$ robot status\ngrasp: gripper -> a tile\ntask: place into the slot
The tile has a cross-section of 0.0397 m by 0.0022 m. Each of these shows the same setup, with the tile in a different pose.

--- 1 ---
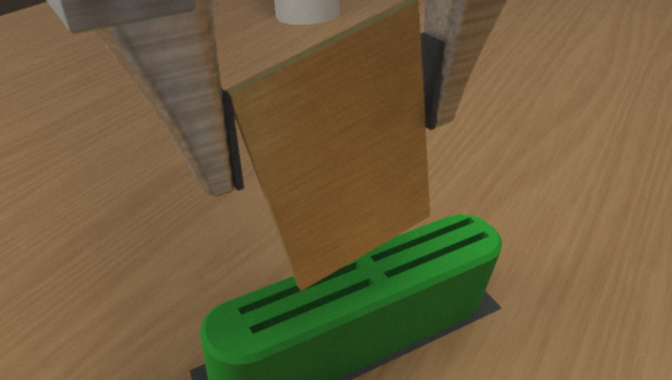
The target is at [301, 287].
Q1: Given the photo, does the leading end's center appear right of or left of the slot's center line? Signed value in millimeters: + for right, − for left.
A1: 16.8

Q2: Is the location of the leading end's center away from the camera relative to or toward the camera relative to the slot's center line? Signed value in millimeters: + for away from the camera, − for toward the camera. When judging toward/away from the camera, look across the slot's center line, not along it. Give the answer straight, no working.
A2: -6.3

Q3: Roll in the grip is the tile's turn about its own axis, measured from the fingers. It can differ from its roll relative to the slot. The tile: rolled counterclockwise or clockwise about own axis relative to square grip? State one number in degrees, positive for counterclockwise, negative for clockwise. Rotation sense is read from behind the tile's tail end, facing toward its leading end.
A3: 0
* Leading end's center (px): [365, 250]
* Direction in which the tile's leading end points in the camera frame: [0.18, 0.57, 0.80]

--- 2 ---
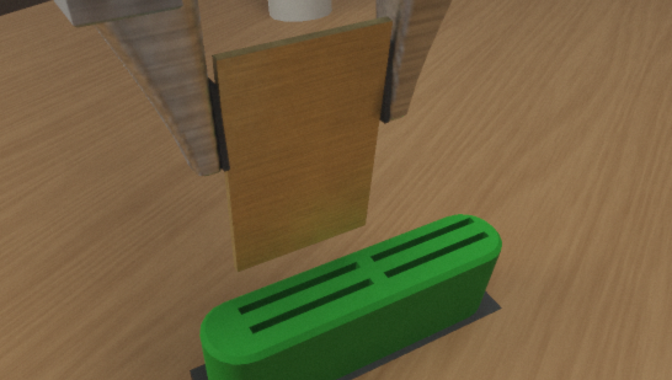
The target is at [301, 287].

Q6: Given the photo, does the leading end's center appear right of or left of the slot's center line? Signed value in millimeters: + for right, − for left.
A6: 0.0

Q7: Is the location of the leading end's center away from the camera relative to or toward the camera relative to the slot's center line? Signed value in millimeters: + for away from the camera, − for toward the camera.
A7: 0.0

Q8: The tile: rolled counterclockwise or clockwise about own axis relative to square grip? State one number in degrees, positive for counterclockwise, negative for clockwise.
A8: 0
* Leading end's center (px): [302, 245]
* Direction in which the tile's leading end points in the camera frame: [-0.05, 0.64, 0.76]

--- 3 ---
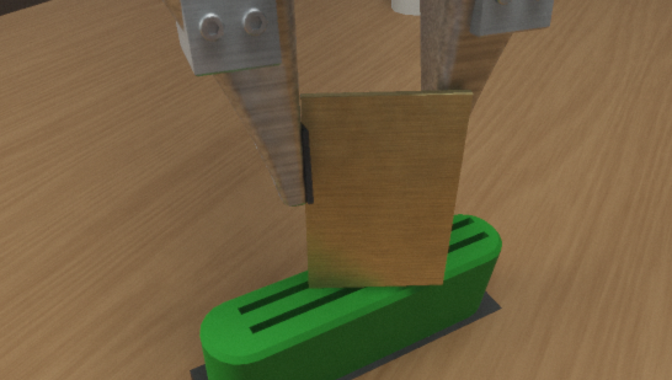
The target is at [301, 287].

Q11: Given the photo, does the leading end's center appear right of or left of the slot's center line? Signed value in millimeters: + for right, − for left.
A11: 21.8

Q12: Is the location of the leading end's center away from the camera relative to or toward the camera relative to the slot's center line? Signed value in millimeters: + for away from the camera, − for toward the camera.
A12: 2.6

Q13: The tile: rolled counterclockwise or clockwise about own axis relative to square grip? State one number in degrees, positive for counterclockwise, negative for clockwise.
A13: -16
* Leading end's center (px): [375, 284]
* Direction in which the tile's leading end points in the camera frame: [0.01, 0.74, 0.67]

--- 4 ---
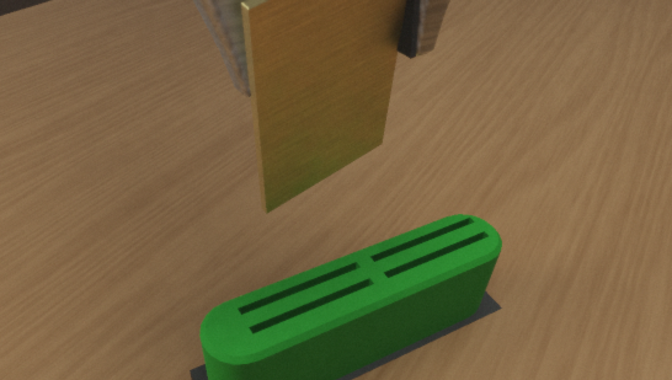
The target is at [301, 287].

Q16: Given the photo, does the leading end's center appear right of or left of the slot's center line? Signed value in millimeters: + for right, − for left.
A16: 5.1

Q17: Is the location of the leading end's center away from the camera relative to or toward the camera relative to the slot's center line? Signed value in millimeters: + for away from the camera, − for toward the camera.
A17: 12.3

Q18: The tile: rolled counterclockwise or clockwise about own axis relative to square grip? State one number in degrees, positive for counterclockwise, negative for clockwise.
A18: 10
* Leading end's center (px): [324, 175]
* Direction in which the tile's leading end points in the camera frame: [-0.04, 0.47, 0.88]

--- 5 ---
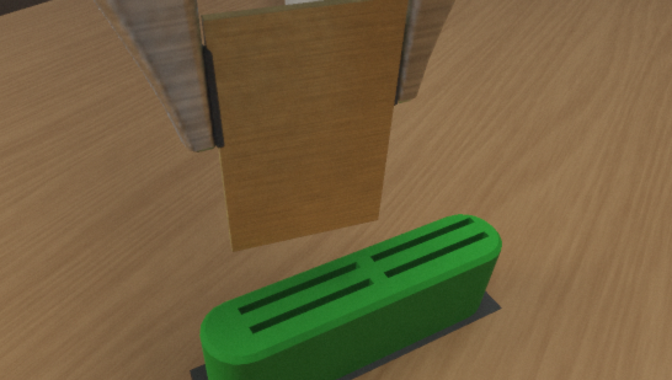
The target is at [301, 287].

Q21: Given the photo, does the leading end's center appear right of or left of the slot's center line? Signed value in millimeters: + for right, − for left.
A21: 1.0

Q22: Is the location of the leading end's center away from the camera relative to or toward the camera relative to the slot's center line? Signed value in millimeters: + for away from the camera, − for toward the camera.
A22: -3.2

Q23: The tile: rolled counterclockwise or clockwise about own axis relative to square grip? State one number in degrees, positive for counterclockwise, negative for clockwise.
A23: -8
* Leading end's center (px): [306, 233]
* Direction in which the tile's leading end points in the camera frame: [-0.04, 0.64, 0.77]

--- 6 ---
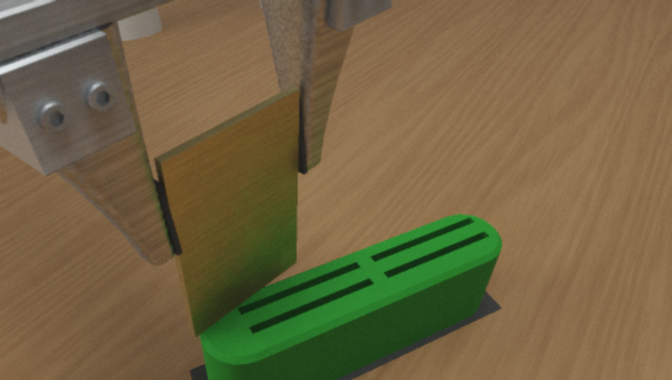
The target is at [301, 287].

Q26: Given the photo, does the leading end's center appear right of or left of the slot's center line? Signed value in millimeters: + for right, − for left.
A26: -16.2

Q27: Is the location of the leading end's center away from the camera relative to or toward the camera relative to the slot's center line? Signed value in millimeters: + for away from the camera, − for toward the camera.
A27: -3.1

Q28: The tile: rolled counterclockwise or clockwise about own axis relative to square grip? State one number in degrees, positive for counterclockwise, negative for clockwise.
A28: 0
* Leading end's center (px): [246, 296]
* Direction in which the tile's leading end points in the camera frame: [-0.05, 0.65, 0.76]

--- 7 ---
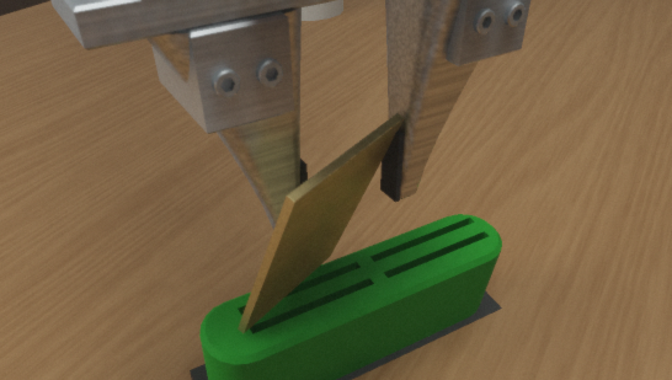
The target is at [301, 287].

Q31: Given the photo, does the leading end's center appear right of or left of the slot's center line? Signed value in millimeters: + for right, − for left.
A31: -4.3

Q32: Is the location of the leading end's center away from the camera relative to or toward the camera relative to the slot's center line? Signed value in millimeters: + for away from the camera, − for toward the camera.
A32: -2.1

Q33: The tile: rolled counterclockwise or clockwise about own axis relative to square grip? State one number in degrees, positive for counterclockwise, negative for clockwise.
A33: 22
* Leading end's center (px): [286, 290]
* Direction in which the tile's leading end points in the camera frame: [-0.29, 0.49, 0.82]

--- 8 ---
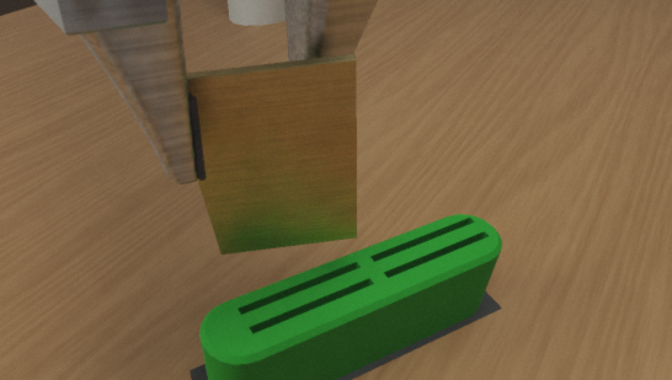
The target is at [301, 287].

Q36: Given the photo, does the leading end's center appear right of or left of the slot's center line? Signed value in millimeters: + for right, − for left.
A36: -3.7

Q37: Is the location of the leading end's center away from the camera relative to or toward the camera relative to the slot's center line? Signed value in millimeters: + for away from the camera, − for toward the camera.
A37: 7.6

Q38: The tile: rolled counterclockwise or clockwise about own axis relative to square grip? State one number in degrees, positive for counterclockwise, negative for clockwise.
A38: -24
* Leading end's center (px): [289, 243]
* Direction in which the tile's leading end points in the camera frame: [0.04, 0.56, 0.83]
